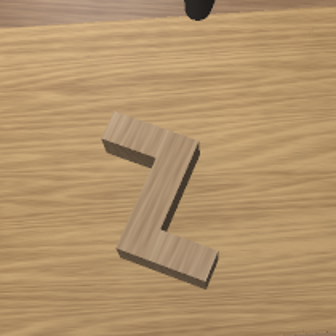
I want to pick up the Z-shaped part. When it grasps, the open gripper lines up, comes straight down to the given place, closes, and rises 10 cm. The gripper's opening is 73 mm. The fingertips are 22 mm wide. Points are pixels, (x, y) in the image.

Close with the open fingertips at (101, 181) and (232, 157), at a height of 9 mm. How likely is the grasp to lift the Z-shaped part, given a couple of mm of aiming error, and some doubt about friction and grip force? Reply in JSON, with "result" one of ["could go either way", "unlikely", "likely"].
{"result": "could go either way"}
